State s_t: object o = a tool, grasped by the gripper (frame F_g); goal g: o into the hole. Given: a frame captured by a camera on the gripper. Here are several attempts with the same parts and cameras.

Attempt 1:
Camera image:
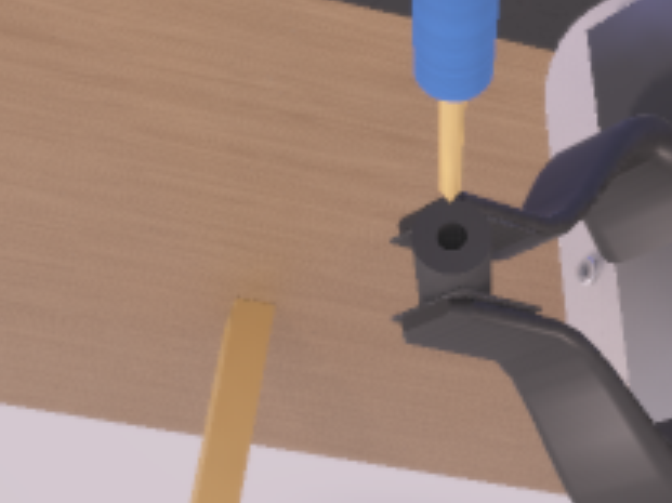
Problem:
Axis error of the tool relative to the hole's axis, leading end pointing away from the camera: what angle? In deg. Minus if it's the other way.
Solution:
-1.1
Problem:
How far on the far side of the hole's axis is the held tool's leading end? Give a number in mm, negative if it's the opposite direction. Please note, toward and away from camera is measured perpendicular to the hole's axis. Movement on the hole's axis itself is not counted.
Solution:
1.3
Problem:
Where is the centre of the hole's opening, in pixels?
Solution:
(451, 236)
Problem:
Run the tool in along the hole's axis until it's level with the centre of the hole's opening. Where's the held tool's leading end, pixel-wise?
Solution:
(451, 226)

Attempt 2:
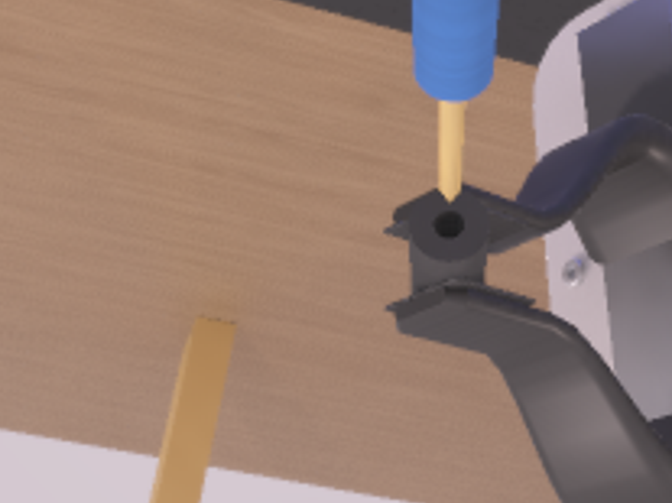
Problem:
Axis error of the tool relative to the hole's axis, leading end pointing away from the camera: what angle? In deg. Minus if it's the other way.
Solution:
0.0
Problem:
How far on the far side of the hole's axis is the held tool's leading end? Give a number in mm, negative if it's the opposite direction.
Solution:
0.0
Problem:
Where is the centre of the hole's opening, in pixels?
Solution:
(449, 224)
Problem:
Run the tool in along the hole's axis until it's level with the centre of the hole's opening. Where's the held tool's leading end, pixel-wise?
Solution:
(449, 224)

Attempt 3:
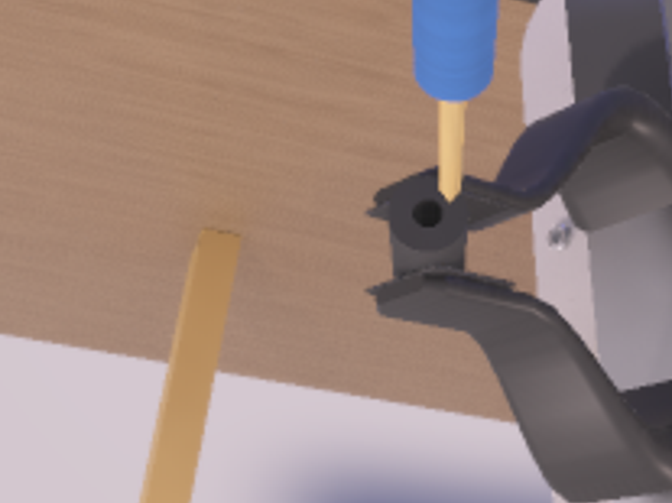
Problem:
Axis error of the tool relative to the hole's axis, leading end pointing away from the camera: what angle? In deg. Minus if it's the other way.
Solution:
-4.3
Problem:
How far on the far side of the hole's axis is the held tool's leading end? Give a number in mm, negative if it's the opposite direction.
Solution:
-1.0
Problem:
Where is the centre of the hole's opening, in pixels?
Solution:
(427, 213)
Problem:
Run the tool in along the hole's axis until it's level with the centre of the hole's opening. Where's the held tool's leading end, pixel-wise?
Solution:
(449, 220)

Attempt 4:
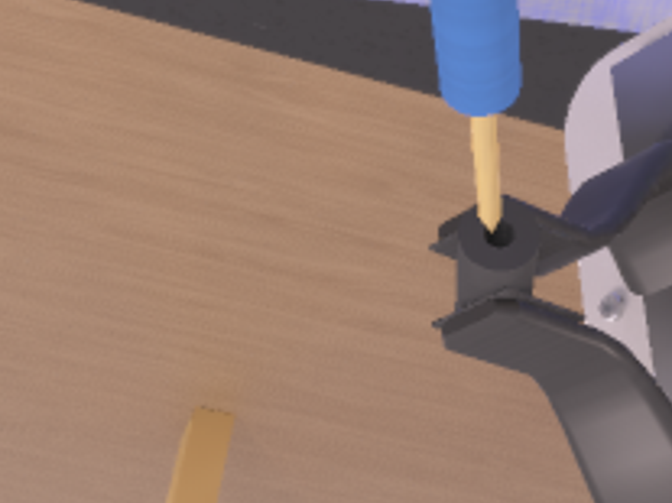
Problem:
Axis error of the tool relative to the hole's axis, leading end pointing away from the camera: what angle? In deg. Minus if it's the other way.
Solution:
0.6
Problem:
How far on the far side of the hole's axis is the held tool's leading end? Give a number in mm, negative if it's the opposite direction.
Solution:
-2.5
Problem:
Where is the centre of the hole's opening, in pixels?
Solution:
(499, 233)
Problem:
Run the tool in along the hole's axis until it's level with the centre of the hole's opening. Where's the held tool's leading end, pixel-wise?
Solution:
(489, 250)

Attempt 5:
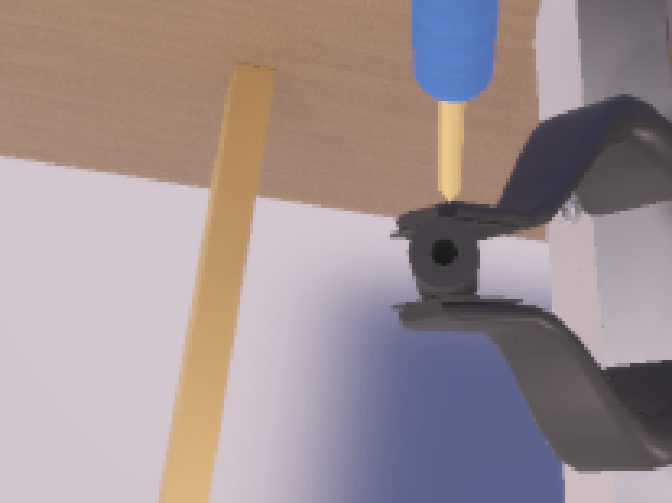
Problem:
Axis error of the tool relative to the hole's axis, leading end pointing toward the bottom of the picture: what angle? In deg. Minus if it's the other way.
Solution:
13.0
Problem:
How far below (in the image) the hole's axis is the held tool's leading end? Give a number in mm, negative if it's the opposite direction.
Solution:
-0.9
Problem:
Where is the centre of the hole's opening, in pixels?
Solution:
(443, 251)
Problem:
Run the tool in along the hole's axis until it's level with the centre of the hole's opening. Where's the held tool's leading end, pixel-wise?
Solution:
(453, 245)

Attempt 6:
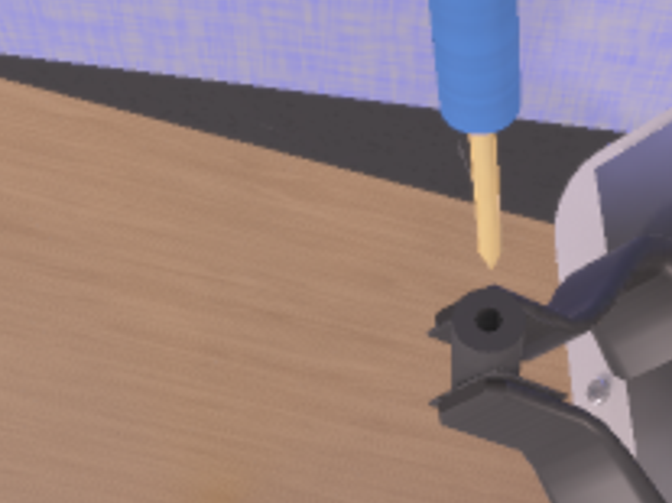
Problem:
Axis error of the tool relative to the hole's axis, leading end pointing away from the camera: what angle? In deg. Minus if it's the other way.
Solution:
-0.3
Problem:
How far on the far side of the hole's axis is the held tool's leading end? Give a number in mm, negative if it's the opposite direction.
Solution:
-9.3
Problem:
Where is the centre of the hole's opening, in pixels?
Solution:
(488, 319)
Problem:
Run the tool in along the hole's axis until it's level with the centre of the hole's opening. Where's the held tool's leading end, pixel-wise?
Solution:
(485, 380)
